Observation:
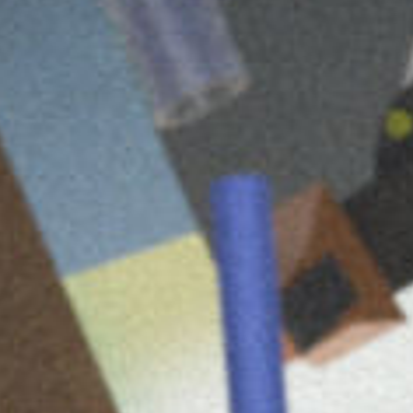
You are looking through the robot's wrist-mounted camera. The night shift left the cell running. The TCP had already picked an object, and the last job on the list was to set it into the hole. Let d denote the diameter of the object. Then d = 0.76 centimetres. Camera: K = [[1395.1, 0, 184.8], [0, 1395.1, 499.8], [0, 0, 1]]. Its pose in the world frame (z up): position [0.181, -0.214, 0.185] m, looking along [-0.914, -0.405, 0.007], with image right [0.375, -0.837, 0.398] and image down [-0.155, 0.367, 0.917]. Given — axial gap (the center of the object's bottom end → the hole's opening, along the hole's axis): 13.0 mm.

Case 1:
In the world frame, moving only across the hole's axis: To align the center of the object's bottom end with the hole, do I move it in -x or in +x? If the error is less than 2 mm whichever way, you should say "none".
-x
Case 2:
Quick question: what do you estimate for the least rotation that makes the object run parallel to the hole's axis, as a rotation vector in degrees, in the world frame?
[17, 8, 0]
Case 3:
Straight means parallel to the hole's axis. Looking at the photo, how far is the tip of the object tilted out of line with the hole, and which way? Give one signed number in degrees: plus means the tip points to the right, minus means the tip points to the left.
19°
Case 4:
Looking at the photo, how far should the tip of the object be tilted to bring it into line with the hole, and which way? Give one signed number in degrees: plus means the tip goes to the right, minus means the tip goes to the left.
-19°
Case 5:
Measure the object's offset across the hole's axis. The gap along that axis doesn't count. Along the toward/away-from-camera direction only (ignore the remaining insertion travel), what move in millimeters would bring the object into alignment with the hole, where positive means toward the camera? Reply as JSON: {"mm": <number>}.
{"mm": -7}
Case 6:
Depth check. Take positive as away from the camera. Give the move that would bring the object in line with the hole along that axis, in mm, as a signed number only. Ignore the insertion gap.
+7
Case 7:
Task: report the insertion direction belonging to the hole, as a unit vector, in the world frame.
[0.00, 0.00, -1.00]
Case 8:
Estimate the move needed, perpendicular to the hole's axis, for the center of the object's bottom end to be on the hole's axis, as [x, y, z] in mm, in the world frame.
[-5.9, -3.2, 0.0]
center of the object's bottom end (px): (239,182)
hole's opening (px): (201,101)
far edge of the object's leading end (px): (241,188)
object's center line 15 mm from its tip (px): (249,300)
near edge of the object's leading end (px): (237,176)
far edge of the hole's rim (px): (205,110)
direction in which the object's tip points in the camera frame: [-0.08, -1.00, -0.02]
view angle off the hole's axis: 76°
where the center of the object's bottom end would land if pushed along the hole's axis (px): (198,88)
